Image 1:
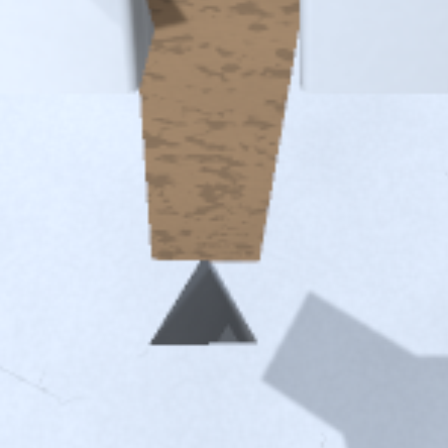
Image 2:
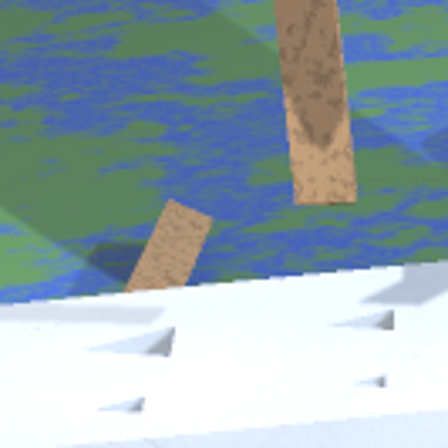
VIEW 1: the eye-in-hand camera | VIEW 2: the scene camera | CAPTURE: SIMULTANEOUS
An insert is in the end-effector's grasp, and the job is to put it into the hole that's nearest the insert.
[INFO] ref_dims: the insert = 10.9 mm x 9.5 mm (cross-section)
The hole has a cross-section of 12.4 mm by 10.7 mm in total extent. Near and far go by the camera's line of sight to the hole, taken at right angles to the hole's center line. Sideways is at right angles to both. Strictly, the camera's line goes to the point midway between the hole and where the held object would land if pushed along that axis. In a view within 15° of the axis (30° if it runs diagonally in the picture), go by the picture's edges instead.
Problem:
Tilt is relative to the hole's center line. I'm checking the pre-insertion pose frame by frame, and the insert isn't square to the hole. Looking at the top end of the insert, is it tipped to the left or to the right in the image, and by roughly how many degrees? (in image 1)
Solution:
To the right, about 6°
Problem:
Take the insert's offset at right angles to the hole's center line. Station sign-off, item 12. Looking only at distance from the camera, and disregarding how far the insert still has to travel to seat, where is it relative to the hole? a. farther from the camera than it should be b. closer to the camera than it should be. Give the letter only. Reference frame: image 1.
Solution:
a
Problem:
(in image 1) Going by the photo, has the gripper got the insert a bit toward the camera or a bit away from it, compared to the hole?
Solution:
A bit away from the camera, 2.8 mm.
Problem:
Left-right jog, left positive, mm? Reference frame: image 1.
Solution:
2.9 mm
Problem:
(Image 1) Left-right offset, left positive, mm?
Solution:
-2.9 mm
